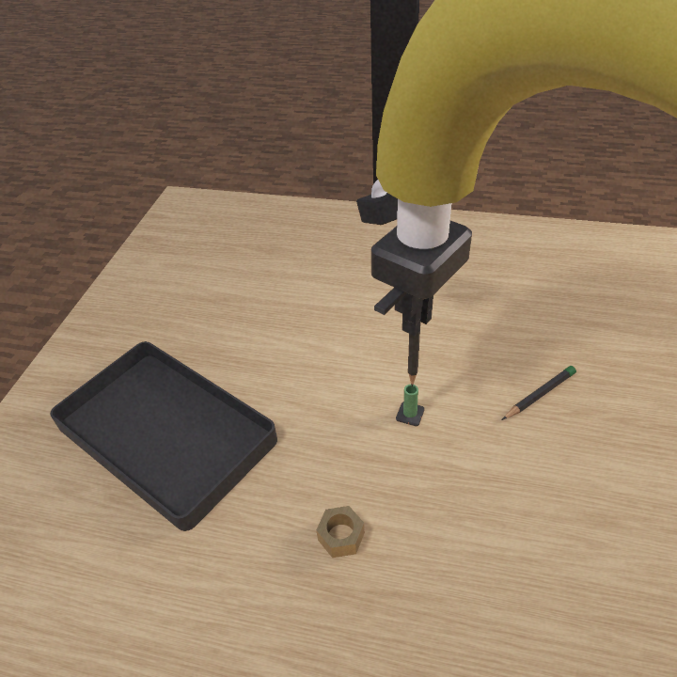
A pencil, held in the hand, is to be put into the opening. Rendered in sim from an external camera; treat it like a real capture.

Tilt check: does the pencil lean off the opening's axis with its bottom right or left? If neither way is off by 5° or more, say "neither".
neither
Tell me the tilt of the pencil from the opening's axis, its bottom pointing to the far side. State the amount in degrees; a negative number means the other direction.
0
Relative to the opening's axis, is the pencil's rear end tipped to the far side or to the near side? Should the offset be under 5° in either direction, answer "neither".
neither
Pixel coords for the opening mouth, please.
(411, 389)
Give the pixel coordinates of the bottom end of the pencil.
(412, 386)
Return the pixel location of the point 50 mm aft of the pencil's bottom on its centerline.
(413, 353)
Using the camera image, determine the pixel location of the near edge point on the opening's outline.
(411, 393)
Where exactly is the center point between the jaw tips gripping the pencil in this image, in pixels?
(416, 324)
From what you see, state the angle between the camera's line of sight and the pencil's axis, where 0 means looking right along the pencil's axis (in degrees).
40°
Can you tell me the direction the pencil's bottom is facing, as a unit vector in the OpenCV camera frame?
[0.05, 0.70, 0.71]
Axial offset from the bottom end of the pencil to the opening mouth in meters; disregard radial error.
0.0031 m
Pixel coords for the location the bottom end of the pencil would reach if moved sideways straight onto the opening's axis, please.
(411, 387)
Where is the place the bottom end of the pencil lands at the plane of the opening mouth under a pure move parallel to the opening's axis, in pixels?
(412, 388)
